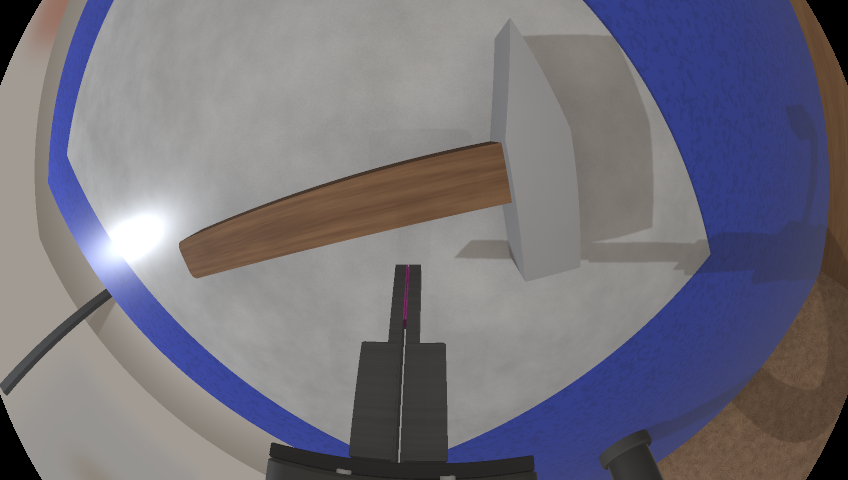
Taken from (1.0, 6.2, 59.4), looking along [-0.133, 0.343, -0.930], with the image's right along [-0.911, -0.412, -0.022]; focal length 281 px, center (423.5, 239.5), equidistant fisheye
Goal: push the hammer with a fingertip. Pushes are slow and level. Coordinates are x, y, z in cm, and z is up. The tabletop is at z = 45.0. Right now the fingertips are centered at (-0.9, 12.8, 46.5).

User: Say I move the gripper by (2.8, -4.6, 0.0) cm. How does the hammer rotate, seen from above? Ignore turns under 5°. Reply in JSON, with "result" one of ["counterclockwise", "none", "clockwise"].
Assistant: {"result": "clockwise"}

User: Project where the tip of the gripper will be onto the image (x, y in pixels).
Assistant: (392, 165)
